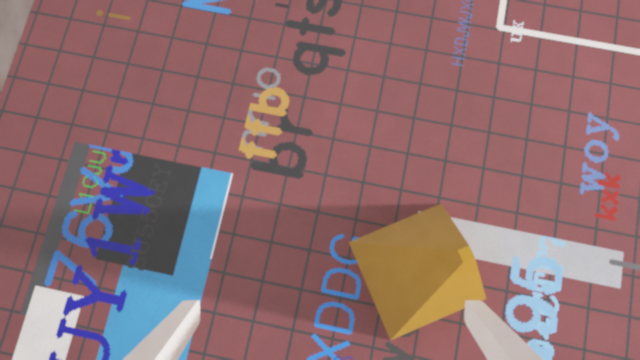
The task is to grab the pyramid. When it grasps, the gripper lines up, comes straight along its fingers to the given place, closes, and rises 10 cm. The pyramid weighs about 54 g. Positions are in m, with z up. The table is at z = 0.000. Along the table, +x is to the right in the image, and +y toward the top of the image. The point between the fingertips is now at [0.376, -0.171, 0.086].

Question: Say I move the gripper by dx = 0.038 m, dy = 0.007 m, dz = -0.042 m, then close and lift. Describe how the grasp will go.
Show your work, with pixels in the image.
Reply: Open fingertips: [339, 285] and [544, 285]
Their height above the table: 0.044 m
Way in: clear.
The fingers overlap it by 0.015 m from their tips.
Width at the pads: 0.024 m
Once gripped, the pads press on it about 20° from head-on.
Weight: about 54 g
Center of mass: [426, 267]
The pads can hold that.
Answer: It's held firmly, and lifts cleanly.

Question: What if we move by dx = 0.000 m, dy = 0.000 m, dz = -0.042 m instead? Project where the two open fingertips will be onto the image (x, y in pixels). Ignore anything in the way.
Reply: [229, 307] and [434, 307]

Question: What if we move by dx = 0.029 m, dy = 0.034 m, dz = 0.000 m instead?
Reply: [309, 184] and [563, 183]

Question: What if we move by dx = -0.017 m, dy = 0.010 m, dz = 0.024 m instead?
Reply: [102, 265] and [412, 264]
